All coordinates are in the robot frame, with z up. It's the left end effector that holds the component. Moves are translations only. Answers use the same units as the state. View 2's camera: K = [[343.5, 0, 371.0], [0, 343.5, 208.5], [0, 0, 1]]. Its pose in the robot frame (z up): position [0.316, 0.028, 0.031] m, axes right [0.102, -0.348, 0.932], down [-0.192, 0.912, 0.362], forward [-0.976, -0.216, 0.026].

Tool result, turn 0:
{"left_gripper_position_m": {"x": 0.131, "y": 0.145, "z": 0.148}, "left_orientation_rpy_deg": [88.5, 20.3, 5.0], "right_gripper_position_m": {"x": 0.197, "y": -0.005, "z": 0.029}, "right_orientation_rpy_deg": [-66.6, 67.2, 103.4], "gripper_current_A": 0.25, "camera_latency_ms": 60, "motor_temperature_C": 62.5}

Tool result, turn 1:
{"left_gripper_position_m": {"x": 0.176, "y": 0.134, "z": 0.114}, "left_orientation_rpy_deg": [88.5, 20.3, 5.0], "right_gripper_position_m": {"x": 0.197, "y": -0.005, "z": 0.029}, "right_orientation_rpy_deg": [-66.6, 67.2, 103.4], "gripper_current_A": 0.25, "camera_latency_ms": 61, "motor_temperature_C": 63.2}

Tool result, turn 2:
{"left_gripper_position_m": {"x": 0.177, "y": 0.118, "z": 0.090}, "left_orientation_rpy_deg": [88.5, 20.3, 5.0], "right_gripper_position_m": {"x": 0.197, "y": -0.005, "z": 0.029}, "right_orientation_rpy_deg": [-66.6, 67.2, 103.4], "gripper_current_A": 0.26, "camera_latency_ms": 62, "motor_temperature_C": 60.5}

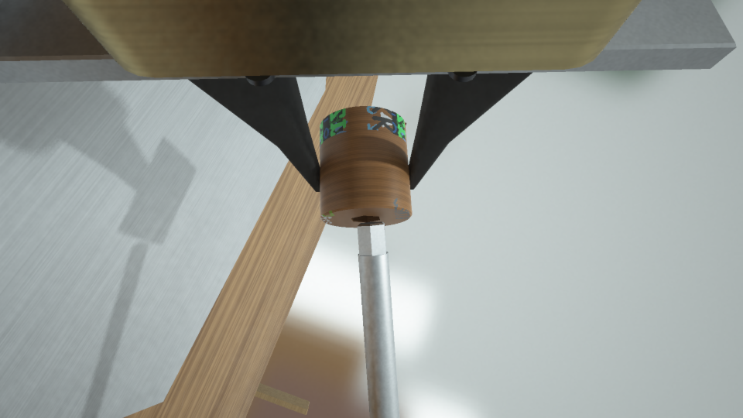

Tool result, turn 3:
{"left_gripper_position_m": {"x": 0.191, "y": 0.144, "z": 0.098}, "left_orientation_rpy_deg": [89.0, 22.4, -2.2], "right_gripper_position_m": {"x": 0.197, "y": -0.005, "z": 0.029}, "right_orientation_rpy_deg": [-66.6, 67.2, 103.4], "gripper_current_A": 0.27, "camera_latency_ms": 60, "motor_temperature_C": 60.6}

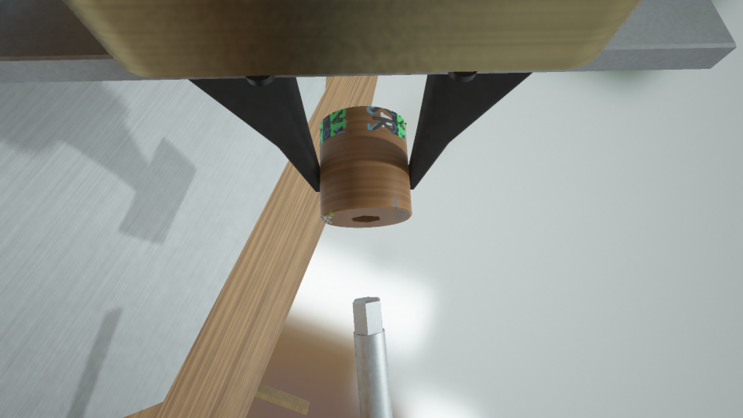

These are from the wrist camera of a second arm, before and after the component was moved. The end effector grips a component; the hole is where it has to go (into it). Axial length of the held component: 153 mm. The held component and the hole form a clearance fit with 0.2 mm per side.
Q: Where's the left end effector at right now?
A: {"x": 0.191, "y": 0.144, "z": 0.098}

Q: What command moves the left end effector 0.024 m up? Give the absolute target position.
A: {"x": 0.191, "y": 0.144, "z": 0.122}

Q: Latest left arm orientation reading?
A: [89.0, 22.4, -2.2]
